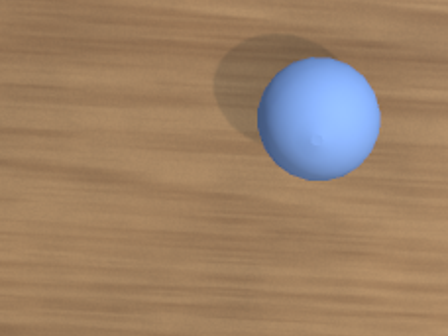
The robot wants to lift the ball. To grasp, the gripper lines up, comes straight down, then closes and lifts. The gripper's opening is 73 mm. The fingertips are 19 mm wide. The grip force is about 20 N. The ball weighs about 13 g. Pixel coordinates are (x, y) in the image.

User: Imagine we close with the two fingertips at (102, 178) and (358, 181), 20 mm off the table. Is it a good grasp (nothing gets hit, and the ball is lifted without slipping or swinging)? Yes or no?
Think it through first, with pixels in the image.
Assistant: Way in: a finger hits the ball at (360, 159).
Answer: No
